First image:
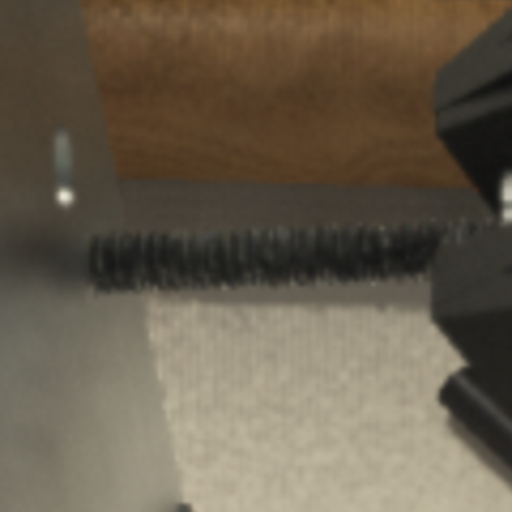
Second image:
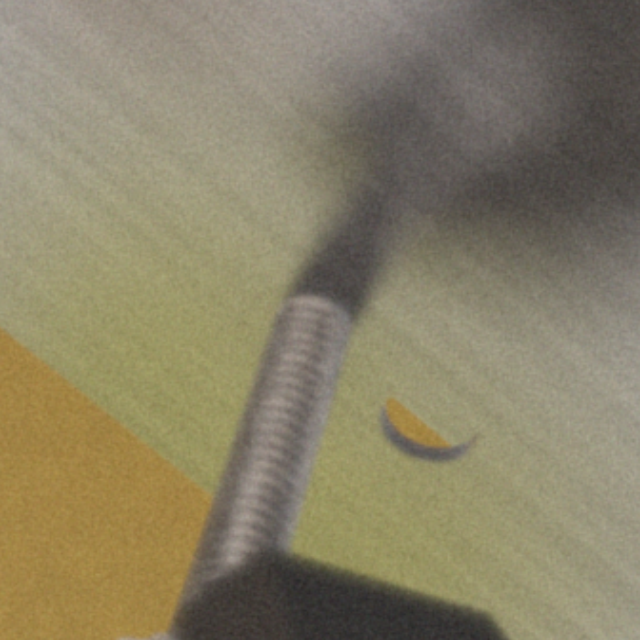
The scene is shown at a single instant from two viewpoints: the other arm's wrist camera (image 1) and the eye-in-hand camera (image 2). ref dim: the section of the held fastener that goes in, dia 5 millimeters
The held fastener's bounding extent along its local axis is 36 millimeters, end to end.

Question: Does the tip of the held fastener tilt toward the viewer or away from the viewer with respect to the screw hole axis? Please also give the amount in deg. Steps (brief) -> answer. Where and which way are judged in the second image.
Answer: If it were straight, the held fastener would be seen about 40° from end-on
It's seen about 39° from end-on
Its tail end leans 40 - 39 = 1° toward the viewer, so its tip points away from the viewer
Final answer: Away, 1 degree

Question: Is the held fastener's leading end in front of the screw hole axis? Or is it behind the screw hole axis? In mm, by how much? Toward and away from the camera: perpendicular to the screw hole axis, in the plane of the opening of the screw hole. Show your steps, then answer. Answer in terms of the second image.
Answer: The second image: tip at (313, 324), screw hole at (429, 425)
The first image: tip at (89, 264), screw hole at (64, 165)
Let g be the gap along the axis, d the offset away from the second image's camera, and s the offset to the right in the second image
s ≈ -9.1 mm
In the second image it looks -4.1 mm out along the axis: 0.66 g + 0.75 d + 0.05 s = -4.1
In the first image it looks 1.5 mm out along the axis: 0.98 g + 0.06 d - 0.16 s = 1.5
Solving: g = 0.4 mm, d = -5.2 mm
Final answer: In front, 5.2 mm

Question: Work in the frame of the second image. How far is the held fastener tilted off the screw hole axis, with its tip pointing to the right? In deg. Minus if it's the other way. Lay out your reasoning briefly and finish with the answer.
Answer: Tip at (313, 324)
20 mm back along its center line: (245, 540)
If it were straight, that would be at (220, 535)
The difference has a component of 25.5 px to the right
At about 18.17 px/mm, that's 25.5 / 18.17 = 1.4 mm
Its tail end leans asin(1.4 / 20) = 4° that way, so its tip points to the left
Final answer: -4

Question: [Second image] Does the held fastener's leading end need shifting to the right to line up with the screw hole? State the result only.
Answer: Yes
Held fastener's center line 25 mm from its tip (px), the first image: (405, 252)
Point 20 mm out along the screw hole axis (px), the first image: (331, 156)
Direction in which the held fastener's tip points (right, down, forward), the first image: [-1.00, 0.03, 0.07]
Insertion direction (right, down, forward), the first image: [-1.00, 0.04, 0.00]
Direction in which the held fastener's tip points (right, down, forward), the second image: [0.34, -0.67, 0.66]
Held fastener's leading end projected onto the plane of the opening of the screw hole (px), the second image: (314, 321)
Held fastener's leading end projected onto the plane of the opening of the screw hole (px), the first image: (85, 264)

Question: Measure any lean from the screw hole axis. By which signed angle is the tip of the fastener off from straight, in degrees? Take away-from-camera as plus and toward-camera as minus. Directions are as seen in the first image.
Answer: +4°

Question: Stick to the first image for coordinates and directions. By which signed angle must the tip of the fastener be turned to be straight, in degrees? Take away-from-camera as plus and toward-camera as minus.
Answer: -4°
